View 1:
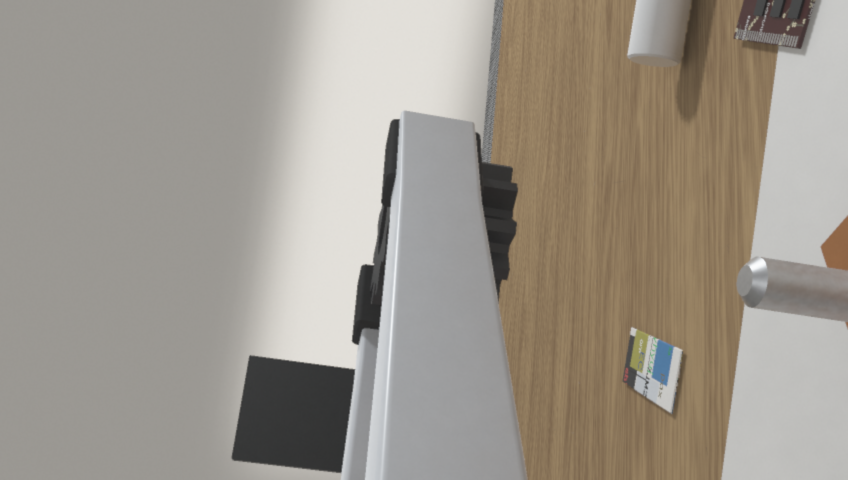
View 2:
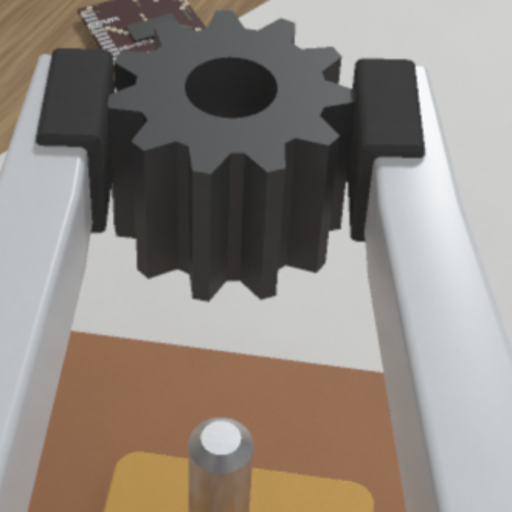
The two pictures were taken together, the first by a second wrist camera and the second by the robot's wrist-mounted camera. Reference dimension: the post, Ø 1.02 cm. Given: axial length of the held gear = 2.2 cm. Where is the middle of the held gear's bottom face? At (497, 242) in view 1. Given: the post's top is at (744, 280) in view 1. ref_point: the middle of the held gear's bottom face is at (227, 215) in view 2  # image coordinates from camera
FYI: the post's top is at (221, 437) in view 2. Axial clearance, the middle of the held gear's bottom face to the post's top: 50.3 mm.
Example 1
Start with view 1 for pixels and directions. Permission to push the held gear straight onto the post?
Yes. It's lined up and straight, so guide it straight on.
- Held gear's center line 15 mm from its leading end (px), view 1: (419, 231)
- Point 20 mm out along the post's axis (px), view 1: (648, 265)
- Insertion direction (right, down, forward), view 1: [0.98, 0.15, 0.12]
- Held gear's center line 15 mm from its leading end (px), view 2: (230, 130)
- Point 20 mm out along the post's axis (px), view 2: (223, 358)
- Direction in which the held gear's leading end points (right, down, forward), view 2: [-0.03, 0.73, 0.69]
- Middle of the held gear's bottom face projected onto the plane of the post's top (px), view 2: (221, 438)
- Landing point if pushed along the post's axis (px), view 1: (744, 280)
